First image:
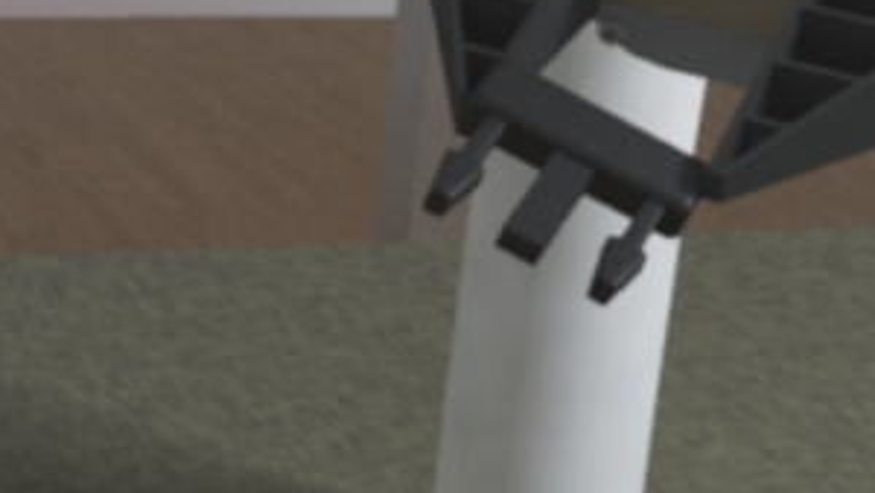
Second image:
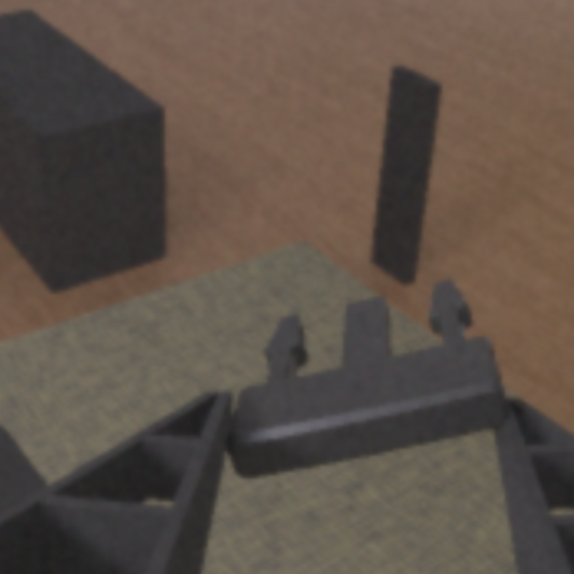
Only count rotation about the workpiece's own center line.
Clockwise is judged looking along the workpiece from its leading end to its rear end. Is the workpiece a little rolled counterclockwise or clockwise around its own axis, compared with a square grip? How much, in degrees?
15° clockwise
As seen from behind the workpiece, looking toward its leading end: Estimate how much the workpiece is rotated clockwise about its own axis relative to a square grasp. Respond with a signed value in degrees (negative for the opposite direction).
-15
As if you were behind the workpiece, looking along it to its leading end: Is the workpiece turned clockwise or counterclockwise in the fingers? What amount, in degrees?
15° counterclockwise
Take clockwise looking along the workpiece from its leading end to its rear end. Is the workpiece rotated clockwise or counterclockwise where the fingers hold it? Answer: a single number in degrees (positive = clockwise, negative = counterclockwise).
15
